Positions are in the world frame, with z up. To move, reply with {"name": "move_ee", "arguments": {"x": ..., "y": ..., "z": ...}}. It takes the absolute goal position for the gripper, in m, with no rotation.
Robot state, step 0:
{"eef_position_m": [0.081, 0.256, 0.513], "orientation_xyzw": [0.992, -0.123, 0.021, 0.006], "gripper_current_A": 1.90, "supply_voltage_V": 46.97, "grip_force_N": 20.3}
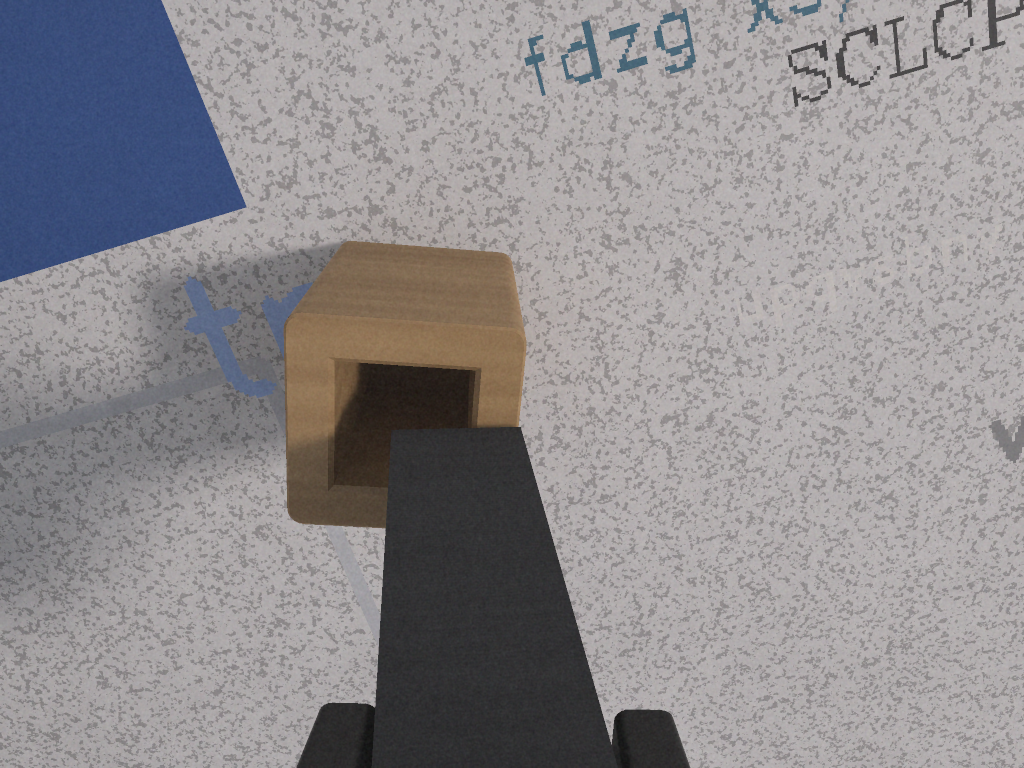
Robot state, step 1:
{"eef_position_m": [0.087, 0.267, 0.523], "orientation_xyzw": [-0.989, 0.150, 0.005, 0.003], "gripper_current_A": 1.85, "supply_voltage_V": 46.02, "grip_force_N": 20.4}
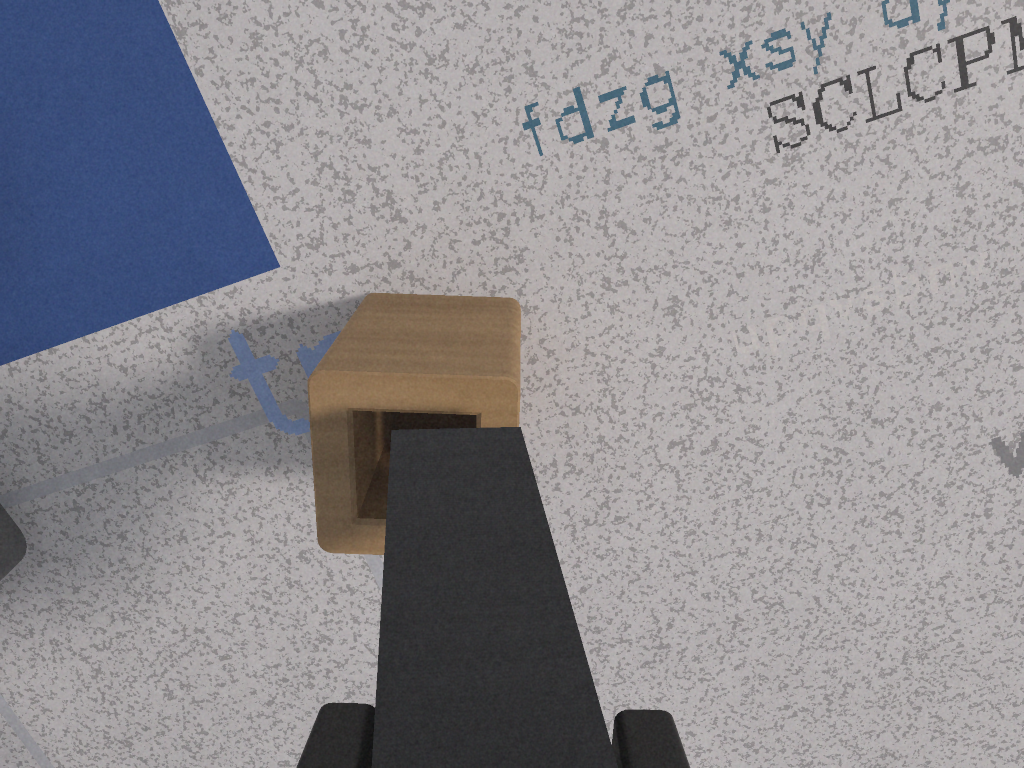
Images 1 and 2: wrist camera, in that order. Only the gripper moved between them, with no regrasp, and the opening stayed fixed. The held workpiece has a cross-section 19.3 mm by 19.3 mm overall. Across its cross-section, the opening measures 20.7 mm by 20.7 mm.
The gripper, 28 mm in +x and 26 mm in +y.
{"name": "move_ee", "arguments": {"x": 0.115, "y": 0.293, "z": 0.523}}
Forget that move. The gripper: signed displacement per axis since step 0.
[0.006, 0.011, 0.010]
